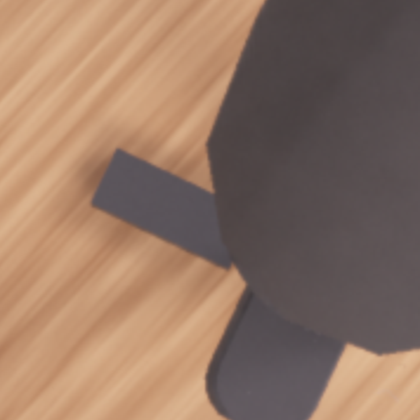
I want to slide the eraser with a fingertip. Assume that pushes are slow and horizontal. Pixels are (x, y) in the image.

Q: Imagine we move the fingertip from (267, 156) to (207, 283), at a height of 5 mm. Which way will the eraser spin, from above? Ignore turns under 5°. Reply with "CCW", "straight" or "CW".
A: CW
